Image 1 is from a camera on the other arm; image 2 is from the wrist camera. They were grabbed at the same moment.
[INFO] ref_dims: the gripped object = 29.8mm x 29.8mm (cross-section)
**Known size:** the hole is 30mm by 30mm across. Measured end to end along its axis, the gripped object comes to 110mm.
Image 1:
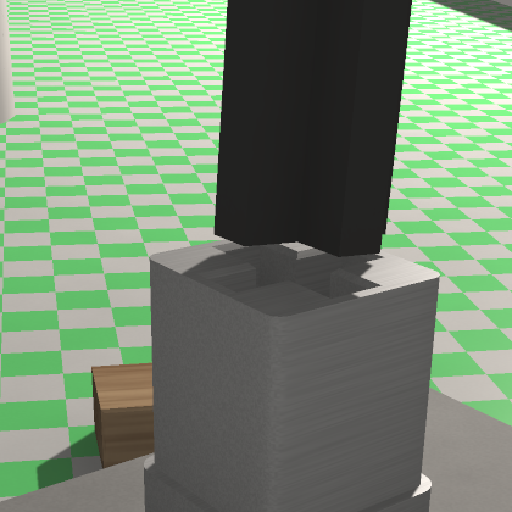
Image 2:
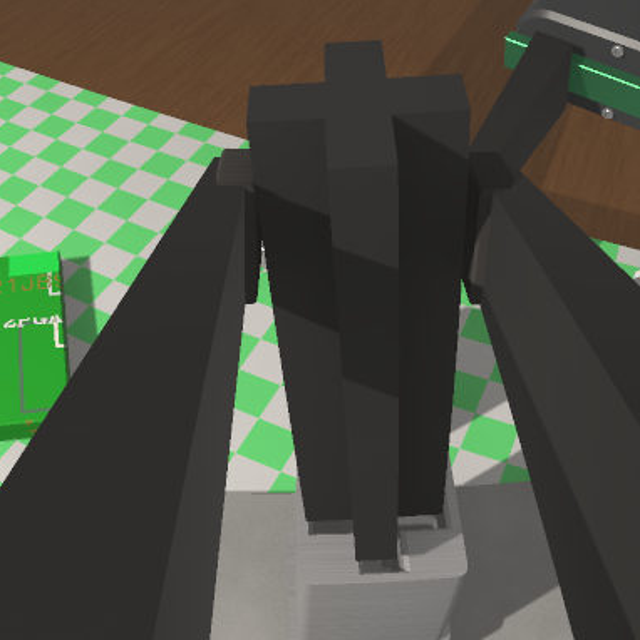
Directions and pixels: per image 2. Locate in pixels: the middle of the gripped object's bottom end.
[373, 502]
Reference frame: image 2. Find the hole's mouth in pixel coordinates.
[379, 512]
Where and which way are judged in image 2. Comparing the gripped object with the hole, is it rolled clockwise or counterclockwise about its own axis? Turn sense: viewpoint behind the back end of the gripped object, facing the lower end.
clockwise
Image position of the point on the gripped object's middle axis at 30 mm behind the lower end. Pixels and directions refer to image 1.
[318, 46]
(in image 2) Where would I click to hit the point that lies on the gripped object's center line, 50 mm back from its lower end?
[369, 370]
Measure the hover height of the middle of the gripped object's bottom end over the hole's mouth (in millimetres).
5.1 mm
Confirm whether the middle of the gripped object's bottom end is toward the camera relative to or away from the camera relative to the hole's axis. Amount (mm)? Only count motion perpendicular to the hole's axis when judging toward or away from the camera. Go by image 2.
toward, 0.3 mm
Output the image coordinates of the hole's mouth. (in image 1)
[293, 265]
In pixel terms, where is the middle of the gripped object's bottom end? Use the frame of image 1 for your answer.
[302, 234]
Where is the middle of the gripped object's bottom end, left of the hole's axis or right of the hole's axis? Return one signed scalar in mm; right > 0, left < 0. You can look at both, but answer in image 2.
-1.6
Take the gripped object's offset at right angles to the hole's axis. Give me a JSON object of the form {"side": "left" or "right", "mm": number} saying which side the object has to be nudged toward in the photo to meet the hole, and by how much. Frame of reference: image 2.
{"side": "right", "mm": 1.6}
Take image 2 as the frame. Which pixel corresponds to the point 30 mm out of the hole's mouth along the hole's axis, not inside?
[390, 439]
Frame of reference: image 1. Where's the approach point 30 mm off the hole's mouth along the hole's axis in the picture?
[299, 81]
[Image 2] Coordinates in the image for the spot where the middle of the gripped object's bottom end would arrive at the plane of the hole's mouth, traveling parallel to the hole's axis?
[371, 513]
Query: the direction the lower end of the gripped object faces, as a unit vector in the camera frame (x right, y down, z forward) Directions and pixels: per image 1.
[-0.08, 0.92, 0.37]
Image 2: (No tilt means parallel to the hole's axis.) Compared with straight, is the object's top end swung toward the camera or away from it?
The top end is swung toward the camera.
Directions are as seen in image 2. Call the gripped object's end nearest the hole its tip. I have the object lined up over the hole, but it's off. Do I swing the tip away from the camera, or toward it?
Toward the camera.
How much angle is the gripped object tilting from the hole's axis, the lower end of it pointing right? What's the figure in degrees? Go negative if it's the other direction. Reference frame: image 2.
4.8
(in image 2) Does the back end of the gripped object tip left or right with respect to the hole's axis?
left
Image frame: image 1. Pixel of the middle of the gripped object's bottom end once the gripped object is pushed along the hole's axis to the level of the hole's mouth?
[301, 263]
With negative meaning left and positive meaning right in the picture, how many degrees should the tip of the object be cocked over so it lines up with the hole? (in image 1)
2.9°
